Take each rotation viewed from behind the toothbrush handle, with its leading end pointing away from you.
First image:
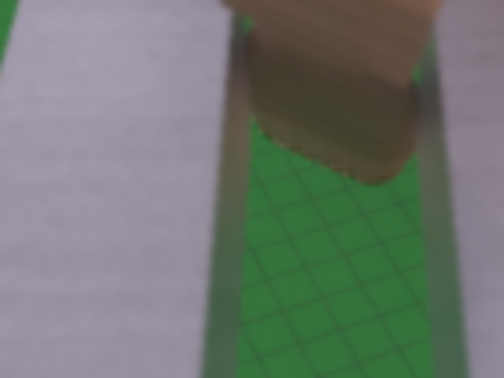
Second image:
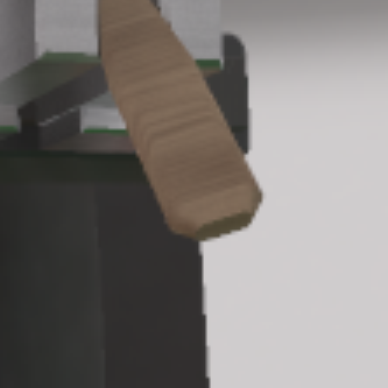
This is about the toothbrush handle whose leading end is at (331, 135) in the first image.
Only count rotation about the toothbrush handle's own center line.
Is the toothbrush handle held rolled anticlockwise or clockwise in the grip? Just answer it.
Clockwise
